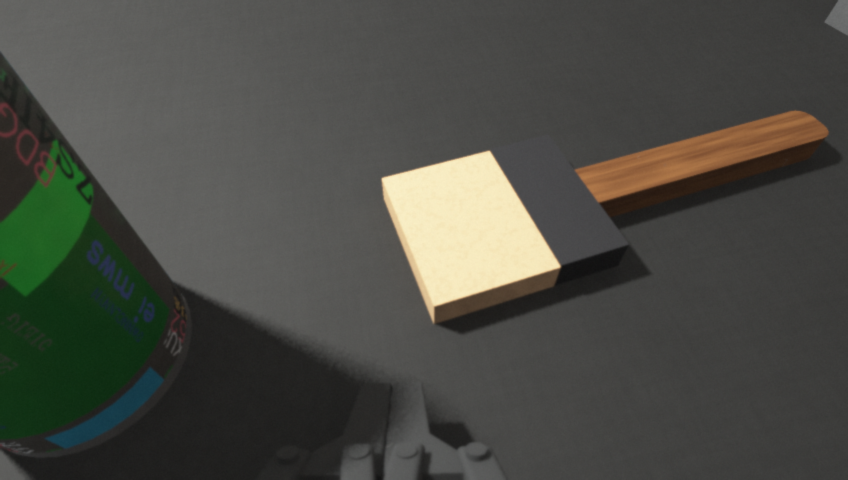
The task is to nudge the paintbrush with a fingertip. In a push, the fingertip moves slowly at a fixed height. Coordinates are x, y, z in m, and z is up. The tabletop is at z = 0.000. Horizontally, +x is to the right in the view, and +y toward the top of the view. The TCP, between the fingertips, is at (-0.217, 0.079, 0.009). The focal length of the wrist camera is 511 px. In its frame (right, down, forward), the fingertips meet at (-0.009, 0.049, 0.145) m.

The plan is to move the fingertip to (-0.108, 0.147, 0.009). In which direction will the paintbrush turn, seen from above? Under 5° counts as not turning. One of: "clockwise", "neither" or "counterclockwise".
neither

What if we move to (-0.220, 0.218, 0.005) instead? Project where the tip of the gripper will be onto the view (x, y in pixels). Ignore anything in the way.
(398, 108)

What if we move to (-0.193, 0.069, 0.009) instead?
(480, 445)
